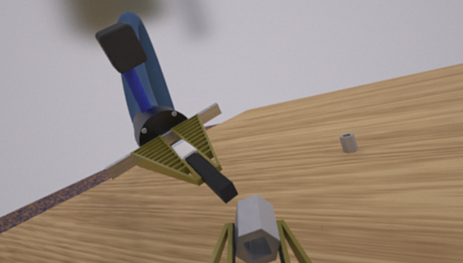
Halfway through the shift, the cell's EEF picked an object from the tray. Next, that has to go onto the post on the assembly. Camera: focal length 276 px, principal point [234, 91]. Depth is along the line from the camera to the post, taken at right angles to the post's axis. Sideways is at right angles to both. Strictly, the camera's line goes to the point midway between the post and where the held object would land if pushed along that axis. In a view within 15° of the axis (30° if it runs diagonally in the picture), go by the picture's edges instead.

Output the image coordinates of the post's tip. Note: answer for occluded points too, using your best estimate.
[228, 192]
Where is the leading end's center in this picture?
[253, 211]
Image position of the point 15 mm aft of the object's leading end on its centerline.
[256, 234]
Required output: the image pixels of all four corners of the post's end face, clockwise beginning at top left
[218, 191], [232, 181], [238, 194], [225, 204]
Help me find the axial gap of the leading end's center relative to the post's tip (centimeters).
2.59
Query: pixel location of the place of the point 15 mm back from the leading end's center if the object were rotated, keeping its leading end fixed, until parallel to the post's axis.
[270, 226]
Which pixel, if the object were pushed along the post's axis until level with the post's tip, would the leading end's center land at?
[230, 191]
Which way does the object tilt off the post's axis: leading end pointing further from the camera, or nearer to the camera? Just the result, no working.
Further
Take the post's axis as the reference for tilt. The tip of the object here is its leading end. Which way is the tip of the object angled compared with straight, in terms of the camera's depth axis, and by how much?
Away from the camera, 11°
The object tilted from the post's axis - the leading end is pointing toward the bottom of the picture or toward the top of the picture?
Up
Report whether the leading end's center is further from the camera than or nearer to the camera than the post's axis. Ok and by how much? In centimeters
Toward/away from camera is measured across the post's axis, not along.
0.01 cm further
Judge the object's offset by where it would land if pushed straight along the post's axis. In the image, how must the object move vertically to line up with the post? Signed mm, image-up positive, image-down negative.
-1.4 mm
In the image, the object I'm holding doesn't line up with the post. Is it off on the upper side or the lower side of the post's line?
upper
